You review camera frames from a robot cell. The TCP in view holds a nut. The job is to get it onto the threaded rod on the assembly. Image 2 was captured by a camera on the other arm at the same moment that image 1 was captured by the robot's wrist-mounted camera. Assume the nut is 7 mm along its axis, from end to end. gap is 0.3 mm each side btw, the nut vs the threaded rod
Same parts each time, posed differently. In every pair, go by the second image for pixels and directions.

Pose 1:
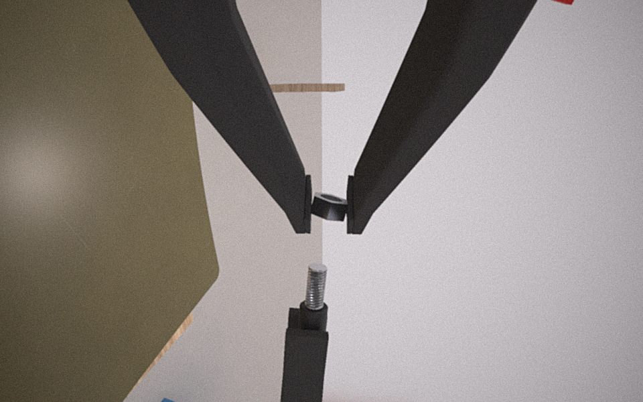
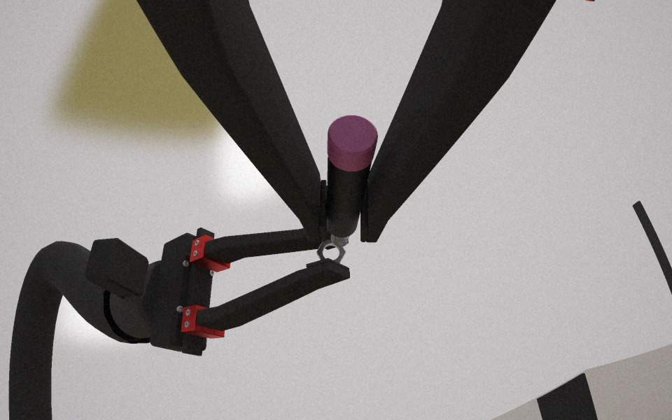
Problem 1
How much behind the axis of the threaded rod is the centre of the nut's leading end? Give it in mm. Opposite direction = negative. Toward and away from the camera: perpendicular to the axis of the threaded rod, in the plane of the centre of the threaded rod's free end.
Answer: 1.0

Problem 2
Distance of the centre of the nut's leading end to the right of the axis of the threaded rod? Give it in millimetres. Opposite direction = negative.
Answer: -3.5

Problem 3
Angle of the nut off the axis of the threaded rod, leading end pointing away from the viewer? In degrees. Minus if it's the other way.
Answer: -9

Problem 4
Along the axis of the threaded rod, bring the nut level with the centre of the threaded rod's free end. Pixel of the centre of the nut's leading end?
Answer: (332, 236)

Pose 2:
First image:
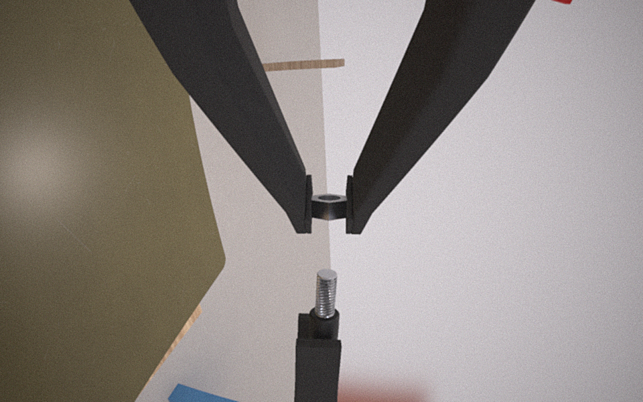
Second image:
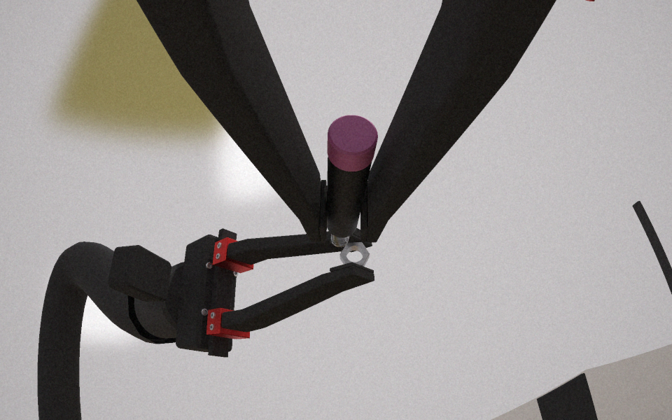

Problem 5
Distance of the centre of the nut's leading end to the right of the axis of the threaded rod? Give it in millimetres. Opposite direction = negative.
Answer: 8.1

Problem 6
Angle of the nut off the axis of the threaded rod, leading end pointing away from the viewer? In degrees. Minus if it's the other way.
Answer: 2

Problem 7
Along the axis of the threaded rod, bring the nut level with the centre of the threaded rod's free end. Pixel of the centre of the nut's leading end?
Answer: (358, 240)

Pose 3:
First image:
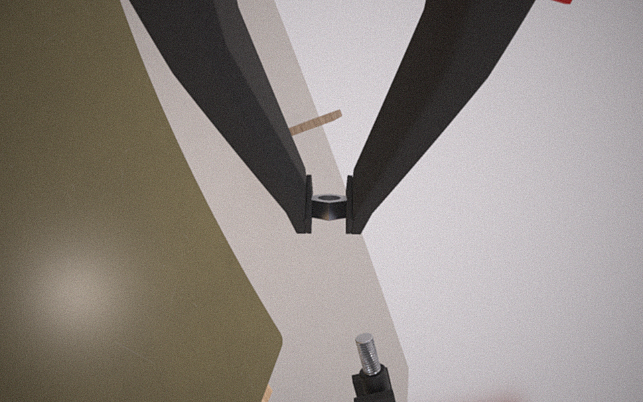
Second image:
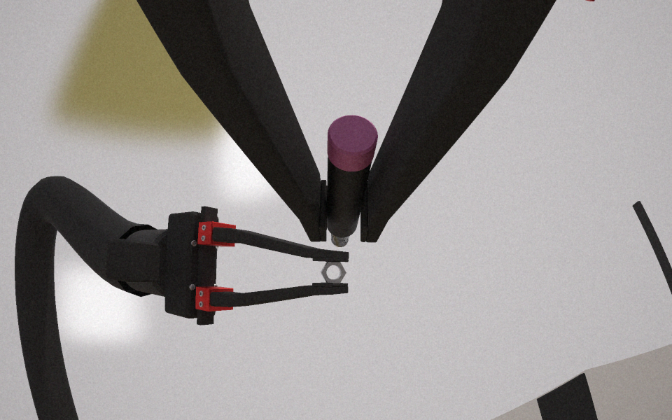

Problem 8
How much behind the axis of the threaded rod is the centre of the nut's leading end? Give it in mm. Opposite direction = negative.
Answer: -1.2

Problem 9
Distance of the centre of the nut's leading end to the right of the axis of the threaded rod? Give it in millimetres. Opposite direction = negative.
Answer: -0.9

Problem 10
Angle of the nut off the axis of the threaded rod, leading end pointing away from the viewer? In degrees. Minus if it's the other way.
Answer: -15

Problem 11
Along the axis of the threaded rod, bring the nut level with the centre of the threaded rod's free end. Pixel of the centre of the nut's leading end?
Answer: (337, 241)

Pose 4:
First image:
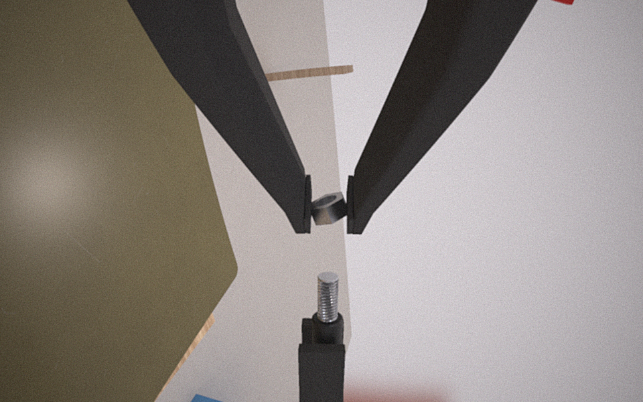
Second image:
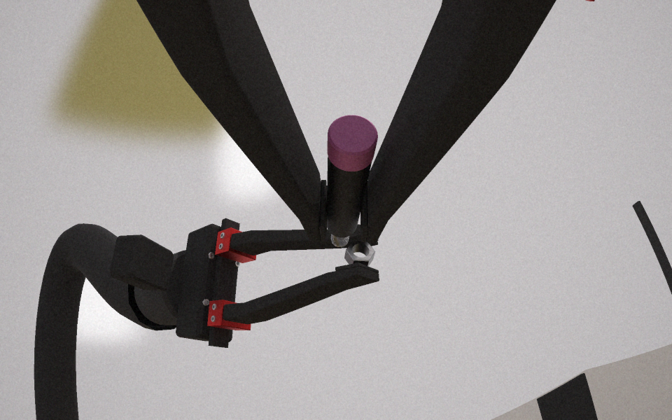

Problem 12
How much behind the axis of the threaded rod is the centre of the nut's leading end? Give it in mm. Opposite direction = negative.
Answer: 3.5

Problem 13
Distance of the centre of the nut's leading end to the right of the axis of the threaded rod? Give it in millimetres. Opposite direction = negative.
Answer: 10.7

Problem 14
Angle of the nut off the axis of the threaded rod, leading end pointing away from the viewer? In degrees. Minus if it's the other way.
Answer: 22

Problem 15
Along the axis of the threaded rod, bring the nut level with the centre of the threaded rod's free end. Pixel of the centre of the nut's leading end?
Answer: (364, 237)

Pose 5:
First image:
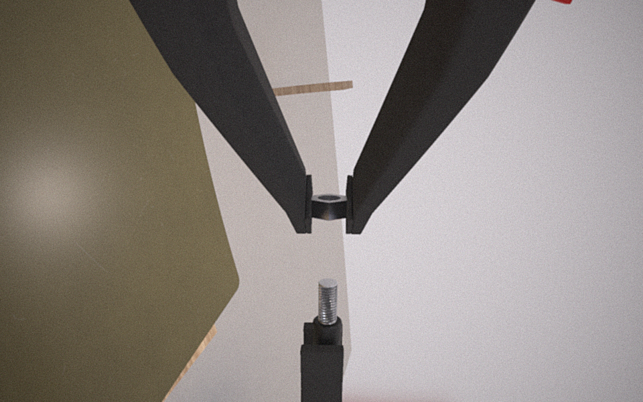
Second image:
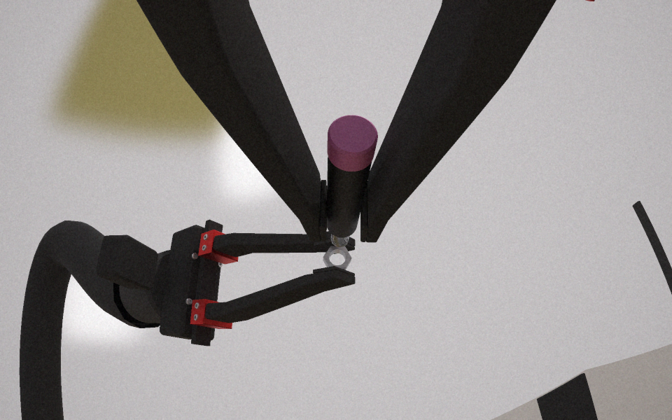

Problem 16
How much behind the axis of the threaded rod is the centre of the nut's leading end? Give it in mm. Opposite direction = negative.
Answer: 0.0

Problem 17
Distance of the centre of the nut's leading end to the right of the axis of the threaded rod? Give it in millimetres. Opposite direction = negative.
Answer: 0.0

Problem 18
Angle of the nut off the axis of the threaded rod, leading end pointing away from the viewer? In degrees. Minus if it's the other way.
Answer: 0

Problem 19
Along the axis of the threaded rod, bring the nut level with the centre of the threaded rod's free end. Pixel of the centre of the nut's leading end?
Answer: (339, 239)

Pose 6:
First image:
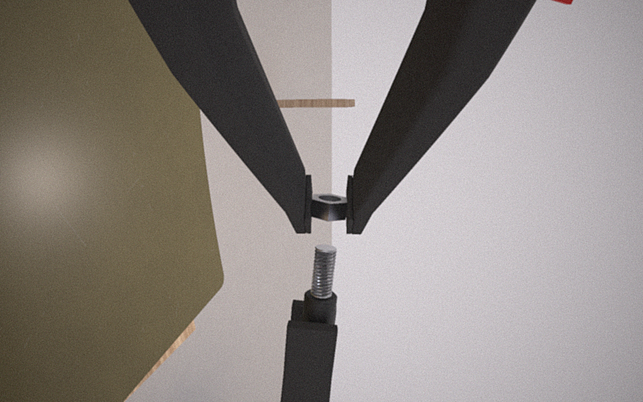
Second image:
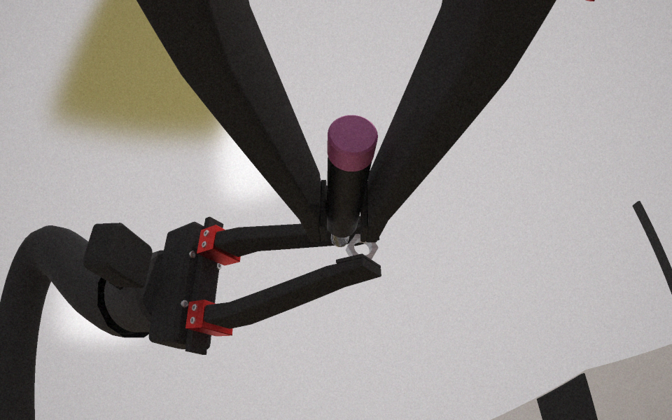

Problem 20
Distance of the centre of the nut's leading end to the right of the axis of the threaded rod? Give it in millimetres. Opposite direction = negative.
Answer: 11.1

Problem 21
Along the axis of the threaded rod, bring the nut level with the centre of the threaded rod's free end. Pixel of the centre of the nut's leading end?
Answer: (365, 240)
